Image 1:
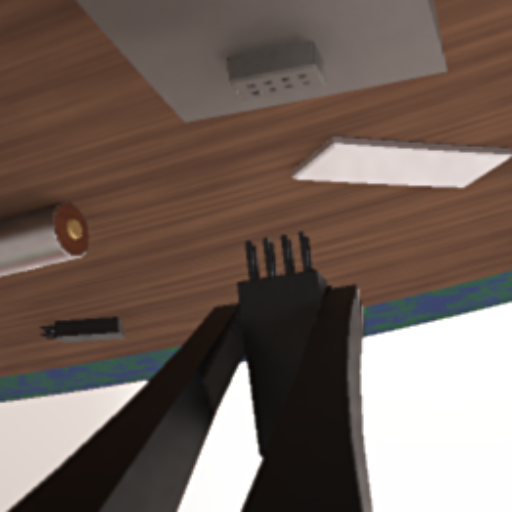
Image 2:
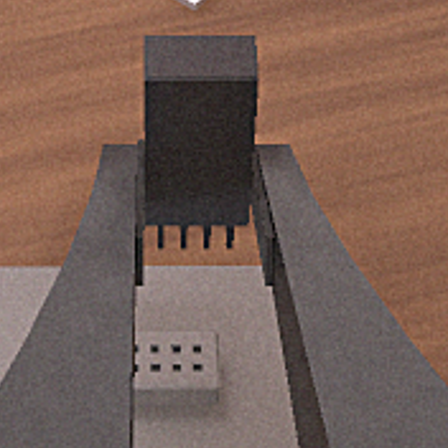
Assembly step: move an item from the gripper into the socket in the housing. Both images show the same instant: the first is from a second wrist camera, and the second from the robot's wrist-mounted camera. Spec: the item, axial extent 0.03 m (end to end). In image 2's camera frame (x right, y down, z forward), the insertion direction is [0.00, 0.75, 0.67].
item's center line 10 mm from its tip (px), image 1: (285, 309)
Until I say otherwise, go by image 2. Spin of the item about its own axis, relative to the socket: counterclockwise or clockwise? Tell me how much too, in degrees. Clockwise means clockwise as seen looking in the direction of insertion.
0 deg
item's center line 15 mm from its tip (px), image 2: (197, 152)
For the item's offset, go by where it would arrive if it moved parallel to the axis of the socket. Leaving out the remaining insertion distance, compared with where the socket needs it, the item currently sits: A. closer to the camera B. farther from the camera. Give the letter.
B
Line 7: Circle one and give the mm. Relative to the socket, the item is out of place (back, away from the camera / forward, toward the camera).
Back, away from the camera, 1 mm
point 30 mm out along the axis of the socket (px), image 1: (303, 285)
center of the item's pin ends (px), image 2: (194, 237)
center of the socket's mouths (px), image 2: (166, 357)
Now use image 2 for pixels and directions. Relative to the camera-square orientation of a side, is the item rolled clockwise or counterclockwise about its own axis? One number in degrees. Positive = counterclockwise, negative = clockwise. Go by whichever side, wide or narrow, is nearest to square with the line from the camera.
3
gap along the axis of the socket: 23 mm
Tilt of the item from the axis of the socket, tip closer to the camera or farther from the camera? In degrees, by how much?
0 deg
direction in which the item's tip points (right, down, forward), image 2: [0.00, 0.75, 0.67]
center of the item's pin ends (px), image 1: (277, 239)
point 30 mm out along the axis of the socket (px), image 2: (168, 205)
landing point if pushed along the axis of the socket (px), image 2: (191, 348)
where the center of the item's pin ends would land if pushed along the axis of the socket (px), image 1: (260, 92)
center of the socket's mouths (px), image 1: (278, 85)
